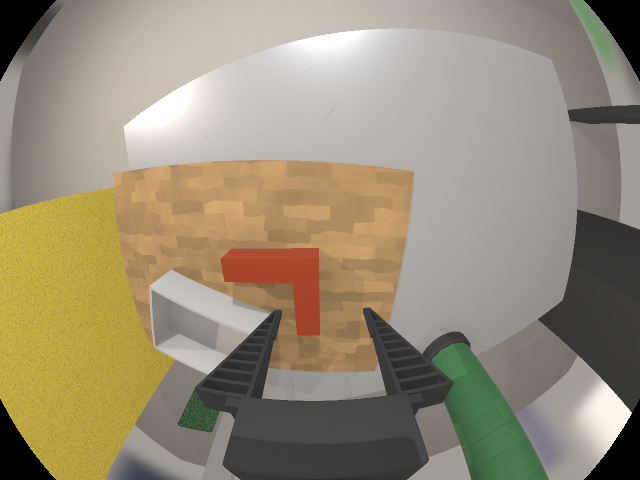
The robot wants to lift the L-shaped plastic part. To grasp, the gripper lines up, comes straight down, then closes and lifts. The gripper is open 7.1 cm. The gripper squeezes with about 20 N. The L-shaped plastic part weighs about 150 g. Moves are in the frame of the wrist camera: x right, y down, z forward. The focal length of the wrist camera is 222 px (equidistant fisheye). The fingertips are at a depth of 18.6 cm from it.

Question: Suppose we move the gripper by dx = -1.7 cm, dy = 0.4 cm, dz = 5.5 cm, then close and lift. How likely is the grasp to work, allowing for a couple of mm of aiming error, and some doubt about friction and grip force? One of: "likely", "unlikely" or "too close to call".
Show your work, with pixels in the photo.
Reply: Open fingertips: [275, 299] and [338, 298]
Their height above the table: 2.9 cm
Way in: clear.
The fingers overlap it by 0.5 cm from their tips.
Width at the pads: 2.7 cm
Once gripped, the pads press on it head-on.
Weight: about 150 g
Center of mass: [286, 281], 2.9 cm horizontally from the middle of where it's gripped
The pads can hold that.
Answer: likely
